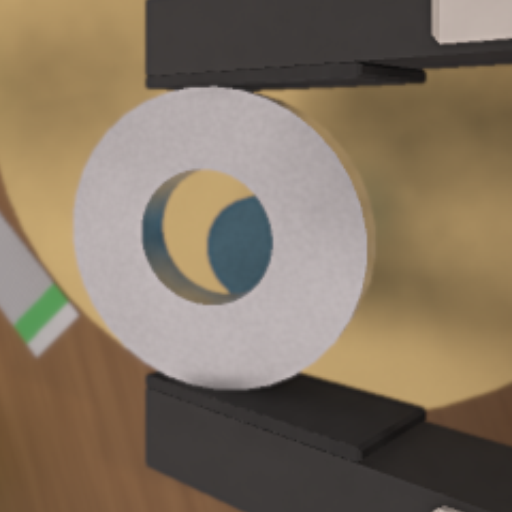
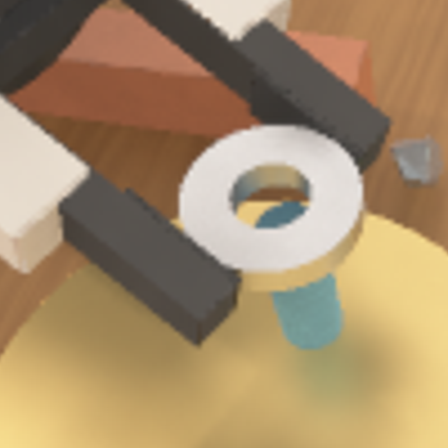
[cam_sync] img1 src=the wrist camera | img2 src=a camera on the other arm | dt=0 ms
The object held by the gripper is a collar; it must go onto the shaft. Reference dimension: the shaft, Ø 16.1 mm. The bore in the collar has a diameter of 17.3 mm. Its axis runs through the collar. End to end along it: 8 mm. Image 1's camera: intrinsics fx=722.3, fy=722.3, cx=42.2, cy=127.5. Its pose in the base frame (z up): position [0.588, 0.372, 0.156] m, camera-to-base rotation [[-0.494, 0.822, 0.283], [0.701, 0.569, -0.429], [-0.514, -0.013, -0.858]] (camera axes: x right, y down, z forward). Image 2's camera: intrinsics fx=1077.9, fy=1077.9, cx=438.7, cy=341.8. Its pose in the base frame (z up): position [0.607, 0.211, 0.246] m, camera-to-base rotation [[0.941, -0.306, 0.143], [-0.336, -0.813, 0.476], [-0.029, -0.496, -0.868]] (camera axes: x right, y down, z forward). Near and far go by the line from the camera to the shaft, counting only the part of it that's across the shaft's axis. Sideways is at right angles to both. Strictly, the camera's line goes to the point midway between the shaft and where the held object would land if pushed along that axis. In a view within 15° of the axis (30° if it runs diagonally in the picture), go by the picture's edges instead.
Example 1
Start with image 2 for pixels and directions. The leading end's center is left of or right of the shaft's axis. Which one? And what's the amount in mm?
Left, 2 mm
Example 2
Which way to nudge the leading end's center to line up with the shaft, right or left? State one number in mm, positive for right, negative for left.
2
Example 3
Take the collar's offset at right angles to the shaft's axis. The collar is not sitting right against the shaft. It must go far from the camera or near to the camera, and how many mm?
Far from the camera, by 4 mm.
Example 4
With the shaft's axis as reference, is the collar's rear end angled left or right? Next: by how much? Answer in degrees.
Right, 1 degree
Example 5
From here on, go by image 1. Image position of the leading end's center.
(222, 229)
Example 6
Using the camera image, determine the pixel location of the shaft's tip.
(259, 250)
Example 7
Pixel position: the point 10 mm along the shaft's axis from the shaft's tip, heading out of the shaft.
(240, 260)
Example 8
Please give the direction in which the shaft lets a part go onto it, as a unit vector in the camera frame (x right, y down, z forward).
[0.51, 0.01, 0.86]
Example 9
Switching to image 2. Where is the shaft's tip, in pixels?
(288, 230)
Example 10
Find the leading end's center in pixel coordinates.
(276, 217)
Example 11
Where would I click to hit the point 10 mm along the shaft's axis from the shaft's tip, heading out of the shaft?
(281, 203)
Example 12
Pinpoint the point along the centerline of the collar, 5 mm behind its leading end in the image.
(272, 203)
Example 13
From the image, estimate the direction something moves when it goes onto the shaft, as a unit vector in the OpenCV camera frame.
[0.03, 0.50, 0.87]
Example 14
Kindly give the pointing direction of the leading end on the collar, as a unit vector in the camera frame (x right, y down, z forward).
[0.01, 0.50, 0.87]
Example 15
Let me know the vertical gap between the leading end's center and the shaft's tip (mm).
11 mm
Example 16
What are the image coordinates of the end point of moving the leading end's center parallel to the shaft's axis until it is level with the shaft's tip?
(284, 247)
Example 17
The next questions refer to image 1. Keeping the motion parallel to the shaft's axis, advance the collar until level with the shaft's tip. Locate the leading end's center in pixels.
(245, 221)
